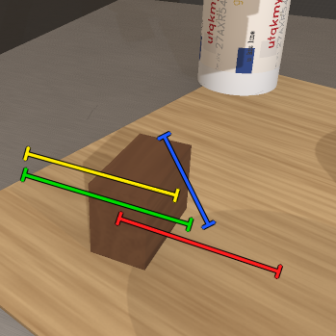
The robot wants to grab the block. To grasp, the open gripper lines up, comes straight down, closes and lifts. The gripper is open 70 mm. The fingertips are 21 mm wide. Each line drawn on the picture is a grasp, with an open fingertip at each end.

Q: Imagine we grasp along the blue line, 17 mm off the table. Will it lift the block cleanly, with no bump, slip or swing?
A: No.
